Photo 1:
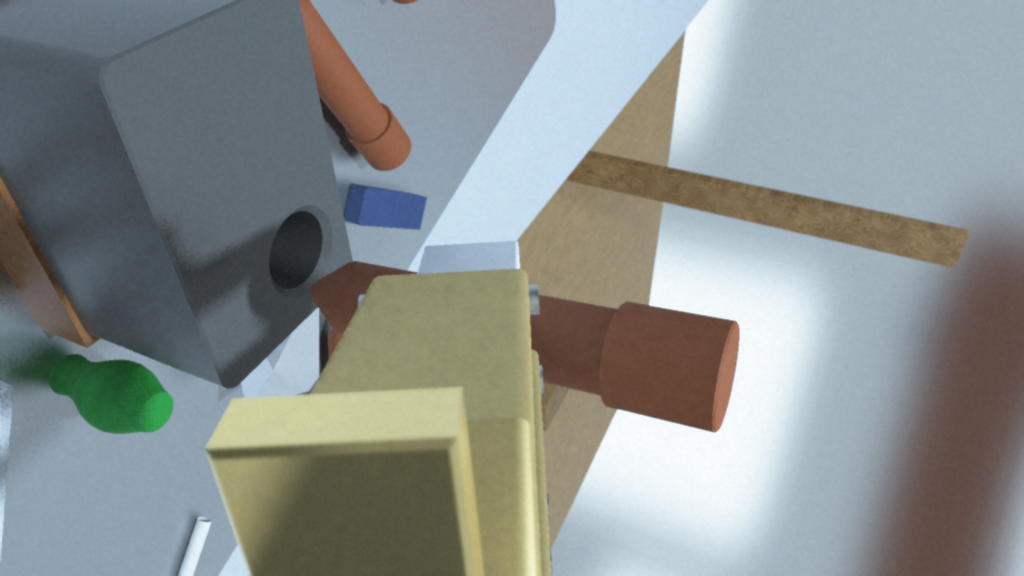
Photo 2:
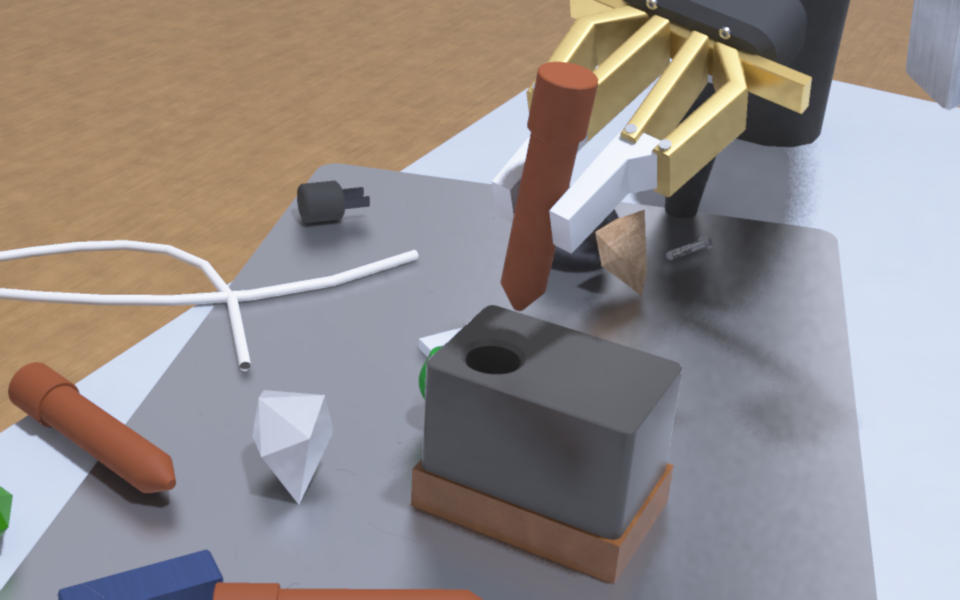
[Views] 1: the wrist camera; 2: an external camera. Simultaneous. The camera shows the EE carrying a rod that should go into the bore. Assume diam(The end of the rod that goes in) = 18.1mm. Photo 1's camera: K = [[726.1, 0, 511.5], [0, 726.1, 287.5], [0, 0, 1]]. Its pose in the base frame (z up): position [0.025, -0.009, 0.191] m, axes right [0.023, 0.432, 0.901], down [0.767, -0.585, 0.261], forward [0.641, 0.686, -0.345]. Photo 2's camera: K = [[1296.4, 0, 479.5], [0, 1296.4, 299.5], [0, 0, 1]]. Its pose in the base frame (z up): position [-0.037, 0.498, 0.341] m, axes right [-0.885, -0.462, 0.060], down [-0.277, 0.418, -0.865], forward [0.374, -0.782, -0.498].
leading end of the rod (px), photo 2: [518, 307]
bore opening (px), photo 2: [493, 356]
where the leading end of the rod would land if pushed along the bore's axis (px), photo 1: [265, 274]
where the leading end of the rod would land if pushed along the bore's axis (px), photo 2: [515, 342]
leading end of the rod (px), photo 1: [315, 290]
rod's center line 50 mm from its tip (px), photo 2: [541, 198]
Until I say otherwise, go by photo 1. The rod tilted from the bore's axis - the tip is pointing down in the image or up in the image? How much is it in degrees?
down, 5 degrees
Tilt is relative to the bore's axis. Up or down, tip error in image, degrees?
Down 5°
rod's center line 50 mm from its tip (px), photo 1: [494, 328]
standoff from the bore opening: 16.0 mm
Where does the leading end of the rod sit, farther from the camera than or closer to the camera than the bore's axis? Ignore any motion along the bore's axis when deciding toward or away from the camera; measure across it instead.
closer
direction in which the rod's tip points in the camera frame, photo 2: [-0.16, 0.82, 0.55]
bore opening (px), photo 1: [302, 252]
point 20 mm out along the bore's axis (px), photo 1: [363, 270]
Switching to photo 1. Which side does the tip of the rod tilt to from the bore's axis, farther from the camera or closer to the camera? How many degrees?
farther, 5 degrees
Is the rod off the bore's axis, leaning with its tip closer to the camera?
no
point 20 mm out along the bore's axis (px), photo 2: [496, 312]
